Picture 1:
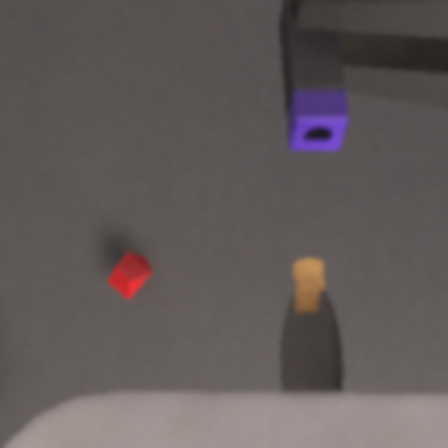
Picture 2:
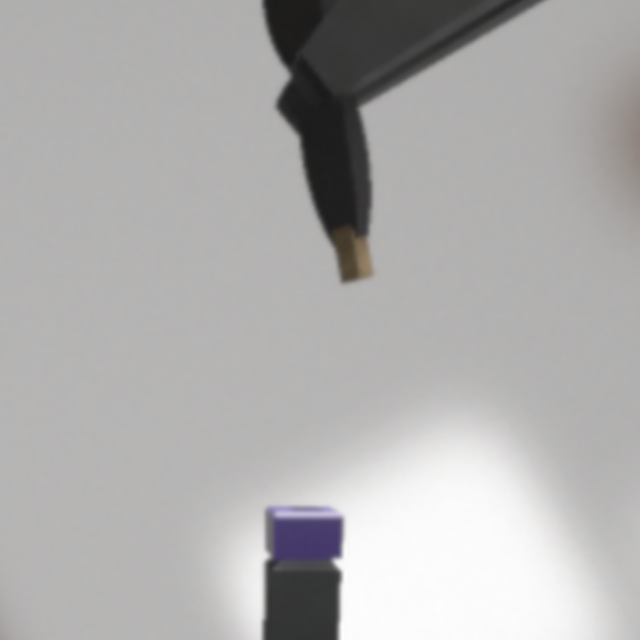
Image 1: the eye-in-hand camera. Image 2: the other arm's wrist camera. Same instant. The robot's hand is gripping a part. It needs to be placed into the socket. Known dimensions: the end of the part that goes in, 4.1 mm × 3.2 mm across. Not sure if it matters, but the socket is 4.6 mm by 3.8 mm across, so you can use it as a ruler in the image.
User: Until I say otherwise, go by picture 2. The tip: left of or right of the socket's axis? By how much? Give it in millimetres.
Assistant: 5.5 mm right
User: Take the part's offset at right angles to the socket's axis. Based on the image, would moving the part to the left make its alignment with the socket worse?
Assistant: No
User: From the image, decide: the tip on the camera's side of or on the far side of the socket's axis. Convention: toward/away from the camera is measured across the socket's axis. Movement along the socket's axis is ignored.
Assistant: Far side
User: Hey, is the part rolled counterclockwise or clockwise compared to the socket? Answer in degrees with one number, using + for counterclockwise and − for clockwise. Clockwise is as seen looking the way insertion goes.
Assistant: +31.9
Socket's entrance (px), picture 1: (318, 135)
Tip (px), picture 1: (308, 262)
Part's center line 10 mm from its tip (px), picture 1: (310, 330)
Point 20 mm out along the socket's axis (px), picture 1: (328, 241)
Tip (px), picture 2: (357, 280)
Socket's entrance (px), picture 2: (303, 509)
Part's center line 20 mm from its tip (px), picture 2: (326, 109)
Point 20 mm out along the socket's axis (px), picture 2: (308, 340)
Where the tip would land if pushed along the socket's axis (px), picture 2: (349, 505)
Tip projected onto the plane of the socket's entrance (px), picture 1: (295, 109)
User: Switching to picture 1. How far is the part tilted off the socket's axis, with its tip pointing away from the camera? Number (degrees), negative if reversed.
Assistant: -12.3
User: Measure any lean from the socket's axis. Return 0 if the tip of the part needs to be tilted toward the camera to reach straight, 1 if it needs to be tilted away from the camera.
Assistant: 1
